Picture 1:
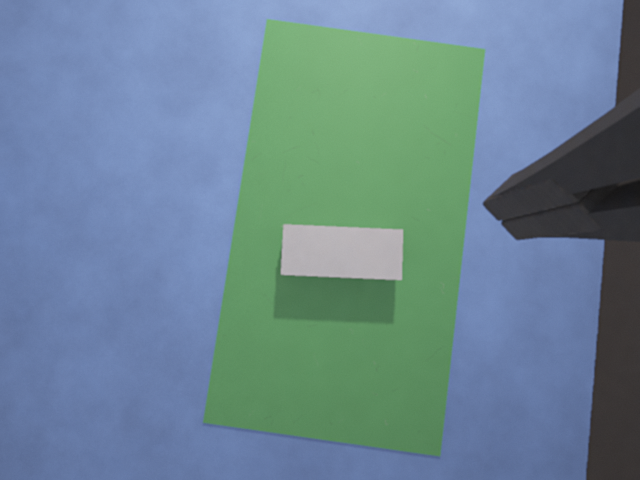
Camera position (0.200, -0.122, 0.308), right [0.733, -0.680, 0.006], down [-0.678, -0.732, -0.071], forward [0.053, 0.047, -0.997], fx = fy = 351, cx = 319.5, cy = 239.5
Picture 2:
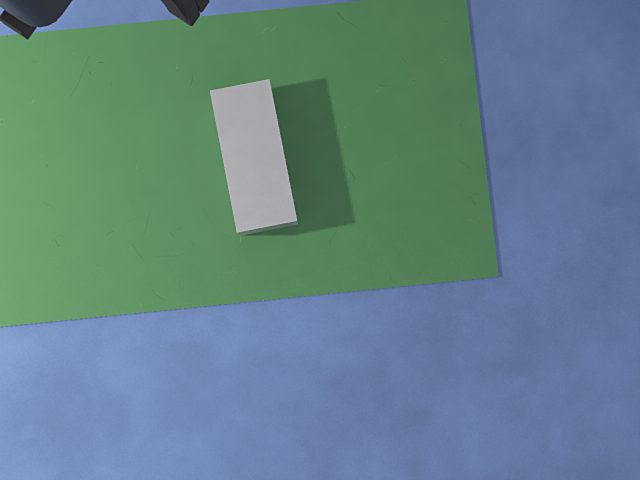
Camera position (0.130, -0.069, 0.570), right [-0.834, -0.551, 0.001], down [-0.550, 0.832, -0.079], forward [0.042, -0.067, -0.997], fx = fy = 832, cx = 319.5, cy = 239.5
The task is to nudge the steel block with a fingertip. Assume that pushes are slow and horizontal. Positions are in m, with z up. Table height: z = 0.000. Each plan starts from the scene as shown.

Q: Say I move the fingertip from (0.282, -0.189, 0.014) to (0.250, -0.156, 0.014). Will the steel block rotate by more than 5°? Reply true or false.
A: false

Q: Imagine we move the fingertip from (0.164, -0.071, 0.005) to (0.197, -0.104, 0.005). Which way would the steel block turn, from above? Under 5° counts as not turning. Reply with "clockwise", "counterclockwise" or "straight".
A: straight

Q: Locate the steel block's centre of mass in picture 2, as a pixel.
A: (254, 158)
